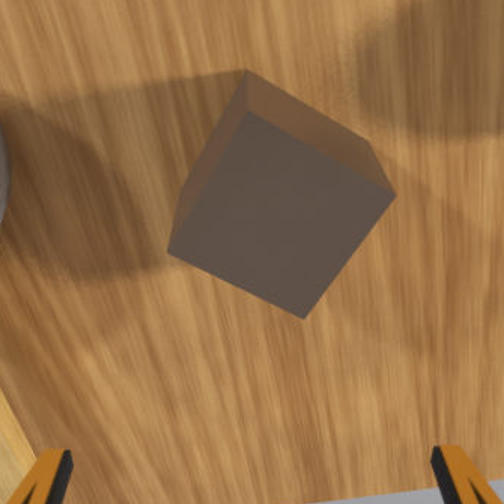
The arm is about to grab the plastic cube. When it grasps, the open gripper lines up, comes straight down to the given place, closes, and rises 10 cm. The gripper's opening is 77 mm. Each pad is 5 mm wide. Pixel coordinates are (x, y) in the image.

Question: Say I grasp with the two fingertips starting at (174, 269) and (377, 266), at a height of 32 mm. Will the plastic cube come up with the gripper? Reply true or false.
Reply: false
